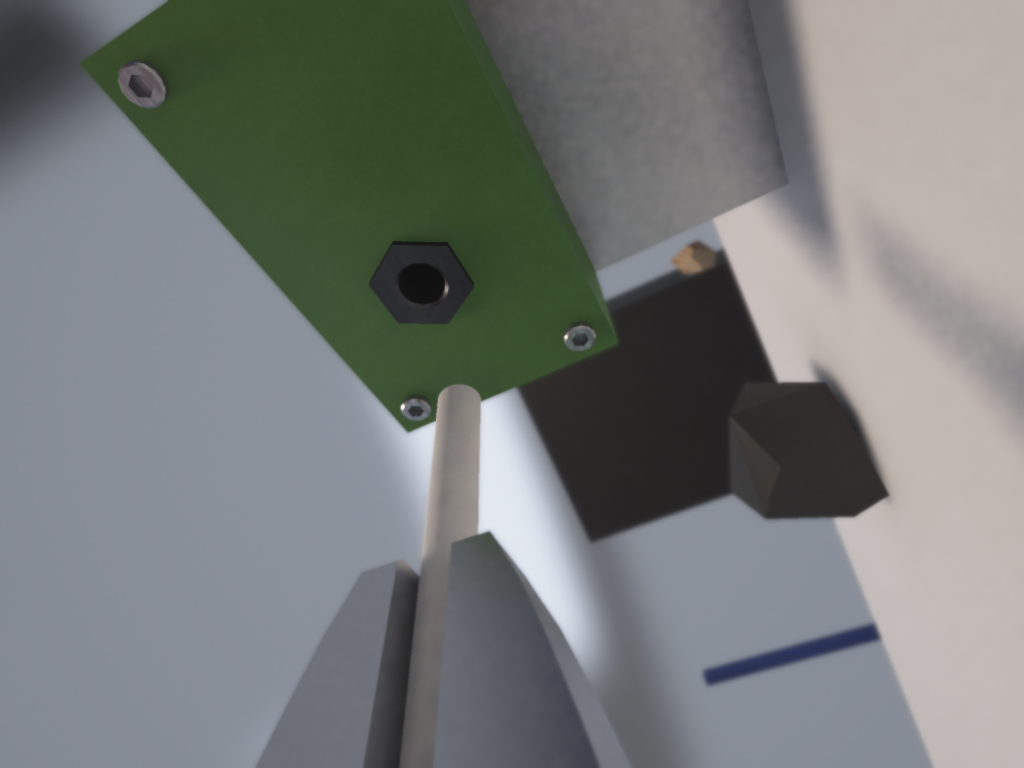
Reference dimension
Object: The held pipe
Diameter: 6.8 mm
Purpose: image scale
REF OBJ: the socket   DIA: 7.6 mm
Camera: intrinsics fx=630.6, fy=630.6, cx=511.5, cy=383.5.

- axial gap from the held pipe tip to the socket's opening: 14.2 mm
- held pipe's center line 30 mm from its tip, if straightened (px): (458, 564)
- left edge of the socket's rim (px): (398, 284)
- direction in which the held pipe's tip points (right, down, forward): [-0.03, -0.61, 0.79]
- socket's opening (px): (421, 286)

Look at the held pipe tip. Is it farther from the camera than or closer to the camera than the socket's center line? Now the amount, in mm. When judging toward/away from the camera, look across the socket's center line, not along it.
farther, 12.0 mm

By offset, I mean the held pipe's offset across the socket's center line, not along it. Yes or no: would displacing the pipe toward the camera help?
Yes

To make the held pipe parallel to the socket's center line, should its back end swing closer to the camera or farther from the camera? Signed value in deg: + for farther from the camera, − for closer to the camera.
2

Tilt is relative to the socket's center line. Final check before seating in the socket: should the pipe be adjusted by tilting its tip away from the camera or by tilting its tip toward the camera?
It should be adjusted by tilting its tip 2° toward the camera.
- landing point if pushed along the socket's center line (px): (459, 347)
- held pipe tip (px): (459, 401)

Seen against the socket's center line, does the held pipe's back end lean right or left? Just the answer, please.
left

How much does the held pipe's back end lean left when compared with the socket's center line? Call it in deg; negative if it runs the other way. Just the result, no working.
2
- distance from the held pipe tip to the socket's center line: 13.8 mm
